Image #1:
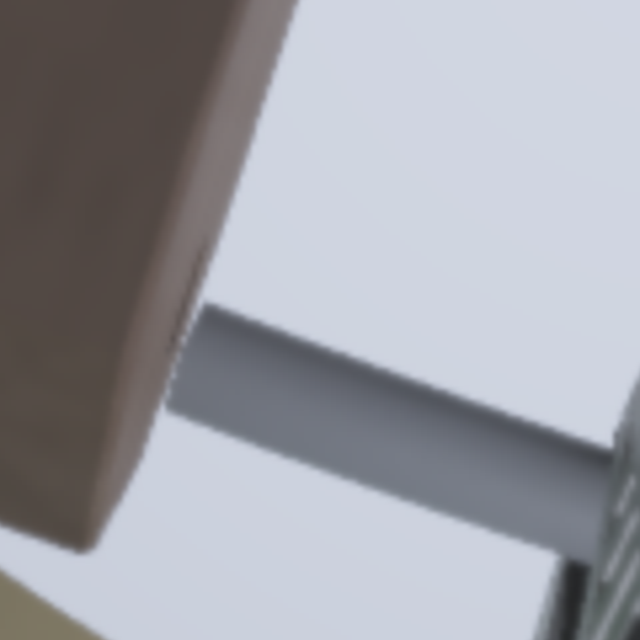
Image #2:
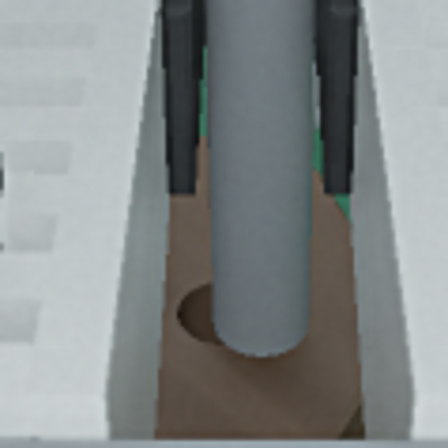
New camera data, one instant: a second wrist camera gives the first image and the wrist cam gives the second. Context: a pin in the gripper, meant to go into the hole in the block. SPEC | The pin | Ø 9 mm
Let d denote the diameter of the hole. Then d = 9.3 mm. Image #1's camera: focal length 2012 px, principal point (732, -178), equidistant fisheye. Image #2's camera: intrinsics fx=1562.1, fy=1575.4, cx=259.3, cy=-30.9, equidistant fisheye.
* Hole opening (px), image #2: (226, 312)
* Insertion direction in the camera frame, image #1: [-0.94, -0.33, -0.13]
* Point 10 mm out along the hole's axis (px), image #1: (314, 339)

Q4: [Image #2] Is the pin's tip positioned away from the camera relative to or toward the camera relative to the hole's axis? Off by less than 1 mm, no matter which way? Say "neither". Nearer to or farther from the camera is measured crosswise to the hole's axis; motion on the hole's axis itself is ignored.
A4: Toward

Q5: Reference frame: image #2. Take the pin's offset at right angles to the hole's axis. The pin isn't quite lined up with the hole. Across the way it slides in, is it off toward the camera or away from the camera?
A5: toward
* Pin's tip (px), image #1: (186, 356)
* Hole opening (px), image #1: (187, 296)
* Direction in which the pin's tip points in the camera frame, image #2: [0.00, 0.84, 0.54]
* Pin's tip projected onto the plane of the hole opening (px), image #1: (169, 350)
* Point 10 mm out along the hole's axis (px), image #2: (224, 230)
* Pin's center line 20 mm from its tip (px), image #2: (260, 156)
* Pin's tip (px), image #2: (261, 321)
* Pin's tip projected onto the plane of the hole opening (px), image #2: (261, 331)

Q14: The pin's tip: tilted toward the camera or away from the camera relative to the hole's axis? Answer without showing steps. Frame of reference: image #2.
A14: Away
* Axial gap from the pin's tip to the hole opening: 1.3 mm
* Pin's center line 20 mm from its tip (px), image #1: (438, 450)

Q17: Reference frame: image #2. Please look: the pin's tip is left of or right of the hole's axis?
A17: Right

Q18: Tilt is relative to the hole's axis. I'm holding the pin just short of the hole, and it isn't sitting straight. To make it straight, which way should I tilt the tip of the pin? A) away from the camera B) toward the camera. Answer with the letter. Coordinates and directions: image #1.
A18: B

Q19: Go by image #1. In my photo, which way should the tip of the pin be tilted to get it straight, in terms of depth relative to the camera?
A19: Toward the camera

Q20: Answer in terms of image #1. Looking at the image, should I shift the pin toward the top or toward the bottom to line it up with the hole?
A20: Shift it toward the top of the image.
